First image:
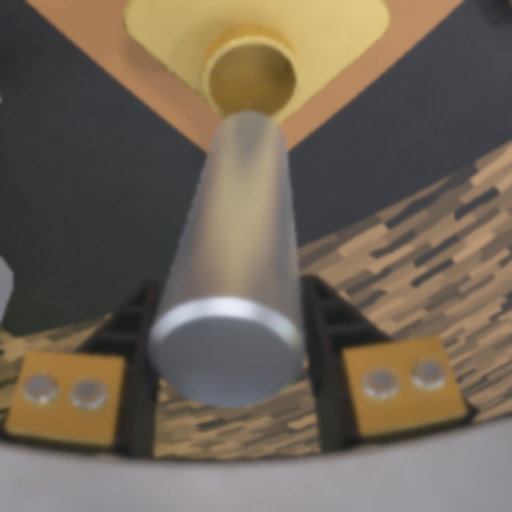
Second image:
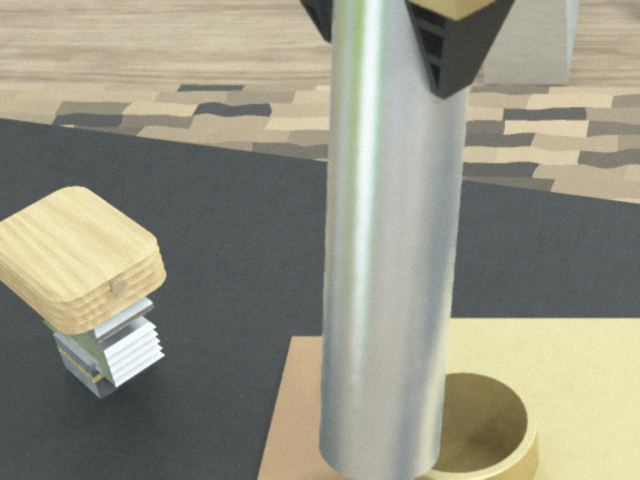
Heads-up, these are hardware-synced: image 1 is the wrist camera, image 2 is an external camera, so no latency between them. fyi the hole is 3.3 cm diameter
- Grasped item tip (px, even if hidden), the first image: (249, 144)
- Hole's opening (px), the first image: (252, 83)
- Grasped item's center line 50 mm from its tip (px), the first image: (243, 200)
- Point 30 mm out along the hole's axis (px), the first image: (258, 127)
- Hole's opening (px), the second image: (459, 420)
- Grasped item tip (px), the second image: (378, 454)
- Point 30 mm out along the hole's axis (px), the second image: (450, 330)
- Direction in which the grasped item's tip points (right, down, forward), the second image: [-0.03, 0.91, 0.41]
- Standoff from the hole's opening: 5.6 mm
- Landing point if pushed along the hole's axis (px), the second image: (380, 470)
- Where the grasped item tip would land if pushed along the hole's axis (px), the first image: (248, 136)
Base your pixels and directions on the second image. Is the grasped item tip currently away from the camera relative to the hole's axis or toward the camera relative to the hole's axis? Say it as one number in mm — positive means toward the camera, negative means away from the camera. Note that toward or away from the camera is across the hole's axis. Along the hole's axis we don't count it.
12.8
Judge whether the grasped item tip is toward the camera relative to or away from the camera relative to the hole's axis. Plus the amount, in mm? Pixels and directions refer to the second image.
Toward, 12.8 mm
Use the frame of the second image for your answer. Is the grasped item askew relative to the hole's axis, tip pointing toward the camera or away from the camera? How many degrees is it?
Toward, 14°
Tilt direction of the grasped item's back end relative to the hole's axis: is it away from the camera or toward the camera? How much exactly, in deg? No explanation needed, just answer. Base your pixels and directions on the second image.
Away, 14°
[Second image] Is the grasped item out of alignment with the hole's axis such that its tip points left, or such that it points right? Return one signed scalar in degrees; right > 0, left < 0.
-10
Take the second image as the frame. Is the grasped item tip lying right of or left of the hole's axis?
Left
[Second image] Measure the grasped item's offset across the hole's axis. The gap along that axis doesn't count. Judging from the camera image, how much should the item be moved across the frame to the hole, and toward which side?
20.1 mm toward the right
